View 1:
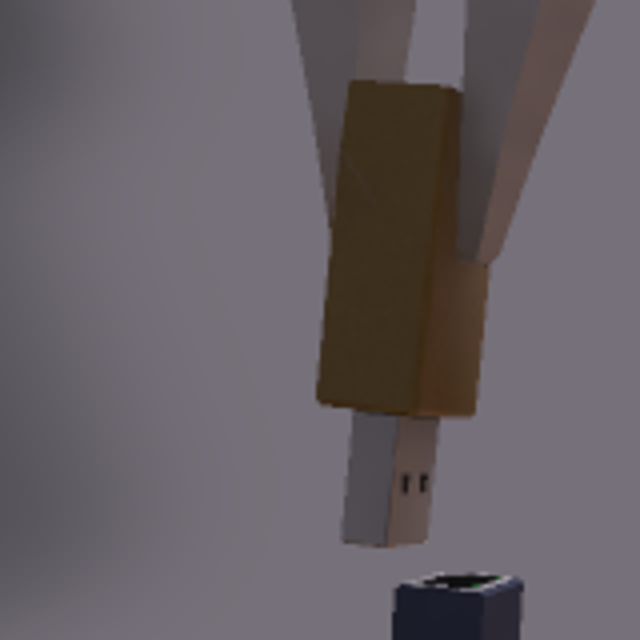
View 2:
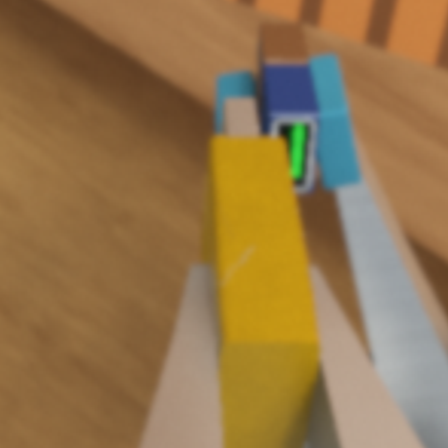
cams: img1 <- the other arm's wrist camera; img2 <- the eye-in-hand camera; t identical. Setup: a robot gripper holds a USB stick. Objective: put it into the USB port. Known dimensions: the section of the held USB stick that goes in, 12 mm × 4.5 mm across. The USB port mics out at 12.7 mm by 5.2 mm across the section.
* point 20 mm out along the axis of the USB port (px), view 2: (307, 264)
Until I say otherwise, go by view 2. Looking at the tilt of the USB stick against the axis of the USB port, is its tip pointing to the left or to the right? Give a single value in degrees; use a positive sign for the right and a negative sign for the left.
-2
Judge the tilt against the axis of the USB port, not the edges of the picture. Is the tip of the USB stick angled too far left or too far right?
Too far left
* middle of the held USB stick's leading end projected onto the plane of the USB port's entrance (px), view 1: (383, 567)
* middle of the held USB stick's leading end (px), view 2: (235, 130)
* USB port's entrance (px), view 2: (292, 155)
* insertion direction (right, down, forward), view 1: [-0.06, 1.00, 0.06]
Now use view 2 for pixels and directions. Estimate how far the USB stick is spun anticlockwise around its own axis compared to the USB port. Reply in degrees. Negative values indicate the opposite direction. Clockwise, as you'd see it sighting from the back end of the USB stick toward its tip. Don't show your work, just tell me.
-3
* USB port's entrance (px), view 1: (461, 581)
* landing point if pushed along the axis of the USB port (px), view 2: (235, 120)
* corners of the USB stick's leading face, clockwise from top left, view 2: (223, 96), (254, 97), (247, 163), (217, 162)
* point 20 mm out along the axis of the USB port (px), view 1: (476, 352)
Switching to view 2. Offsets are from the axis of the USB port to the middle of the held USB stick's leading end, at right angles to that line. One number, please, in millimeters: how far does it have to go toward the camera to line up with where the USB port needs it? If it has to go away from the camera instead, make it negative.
-7.6 mm
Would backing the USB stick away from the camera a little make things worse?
No
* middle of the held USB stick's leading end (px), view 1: (385, 542)
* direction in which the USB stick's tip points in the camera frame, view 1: [-0.10, 0.99, 0.05]
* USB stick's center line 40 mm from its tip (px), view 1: (428, 104)
